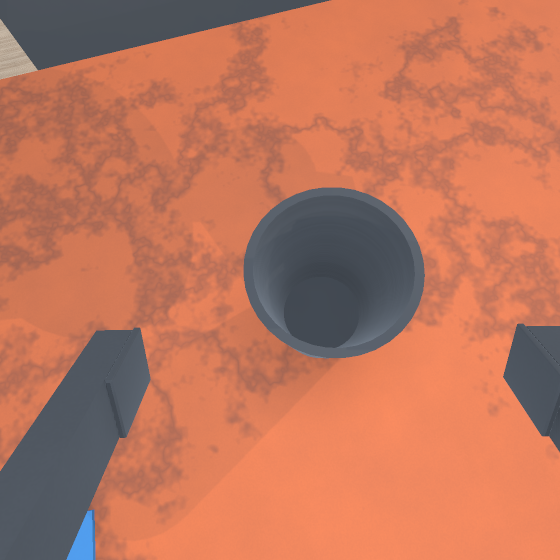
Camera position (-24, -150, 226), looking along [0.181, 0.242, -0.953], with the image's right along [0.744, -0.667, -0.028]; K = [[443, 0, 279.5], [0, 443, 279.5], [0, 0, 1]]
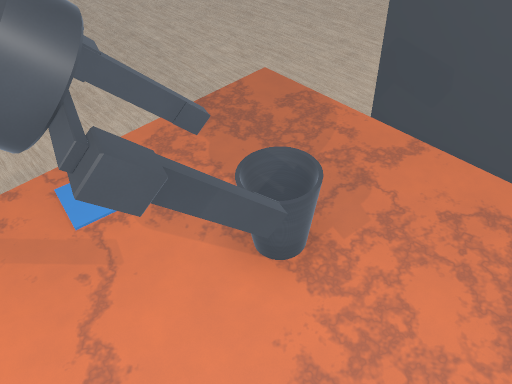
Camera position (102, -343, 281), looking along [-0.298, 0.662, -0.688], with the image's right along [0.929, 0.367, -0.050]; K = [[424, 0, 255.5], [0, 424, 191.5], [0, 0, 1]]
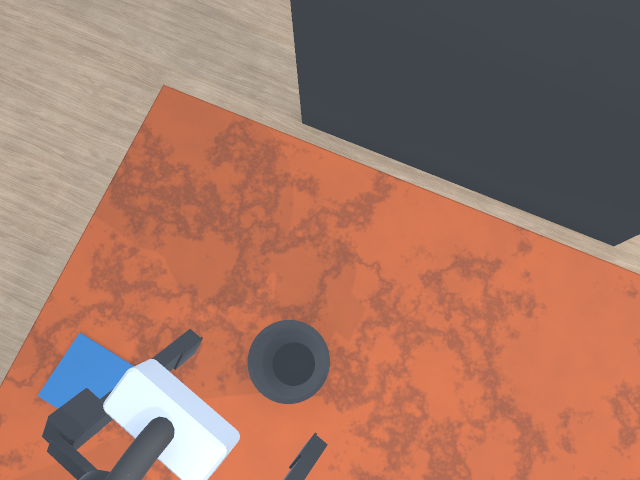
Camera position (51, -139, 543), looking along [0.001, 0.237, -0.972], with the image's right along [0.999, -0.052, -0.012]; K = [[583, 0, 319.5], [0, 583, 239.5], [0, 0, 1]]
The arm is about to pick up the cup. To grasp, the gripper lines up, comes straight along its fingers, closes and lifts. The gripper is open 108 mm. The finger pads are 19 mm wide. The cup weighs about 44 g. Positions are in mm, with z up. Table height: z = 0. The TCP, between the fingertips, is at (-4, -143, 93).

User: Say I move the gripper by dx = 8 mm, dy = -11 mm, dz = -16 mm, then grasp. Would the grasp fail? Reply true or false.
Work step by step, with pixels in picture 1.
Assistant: Open fingertips: (200, 370) and (529, 368)
Their height above the table: 77 mm
Way in: clear.
Between the pads: nothing. They close 5 mm short of it.
Answer: true
